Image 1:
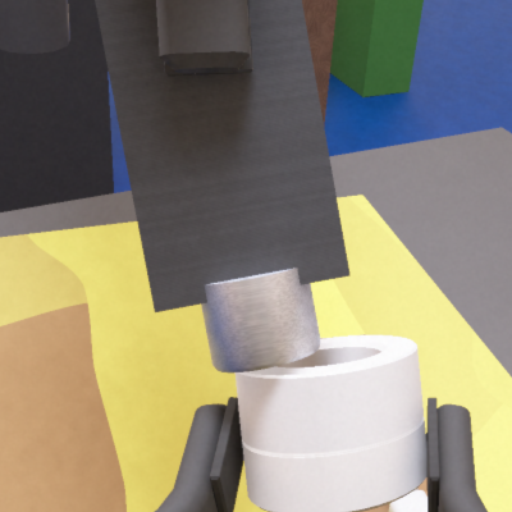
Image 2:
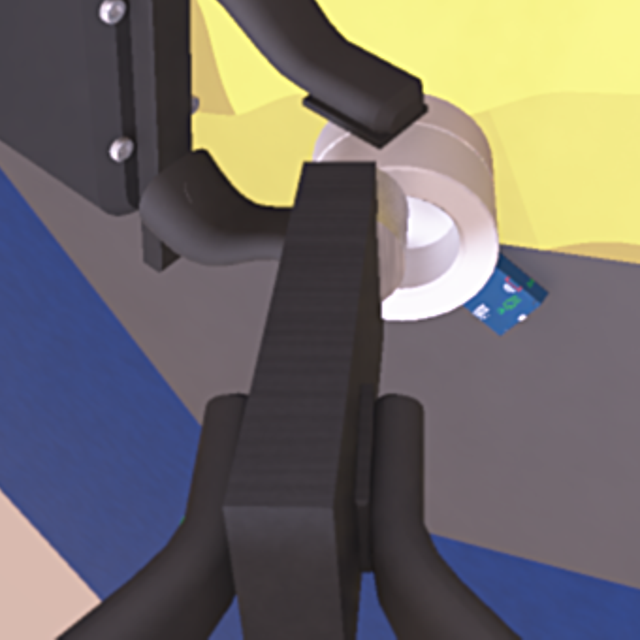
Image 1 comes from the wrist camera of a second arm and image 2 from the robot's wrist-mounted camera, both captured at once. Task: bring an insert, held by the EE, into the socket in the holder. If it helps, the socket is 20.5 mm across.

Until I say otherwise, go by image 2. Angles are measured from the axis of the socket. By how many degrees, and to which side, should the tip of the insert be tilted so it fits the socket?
2° to the left
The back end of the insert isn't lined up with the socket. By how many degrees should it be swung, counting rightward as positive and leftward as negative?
+2°
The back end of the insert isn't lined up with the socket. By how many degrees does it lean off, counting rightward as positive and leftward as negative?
-2°
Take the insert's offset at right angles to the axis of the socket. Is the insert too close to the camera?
Yes.
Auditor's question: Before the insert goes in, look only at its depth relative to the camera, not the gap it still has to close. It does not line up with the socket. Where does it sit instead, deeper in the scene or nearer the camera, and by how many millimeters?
Nearer the camera, 9.5 mm
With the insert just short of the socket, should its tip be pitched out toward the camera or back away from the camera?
Out toward the camera
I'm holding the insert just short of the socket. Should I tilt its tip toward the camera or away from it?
Toward the camera.
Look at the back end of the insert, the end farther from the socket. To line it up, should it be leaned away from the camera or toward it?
Away
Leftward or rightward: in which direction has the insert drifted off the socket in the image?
Leftward
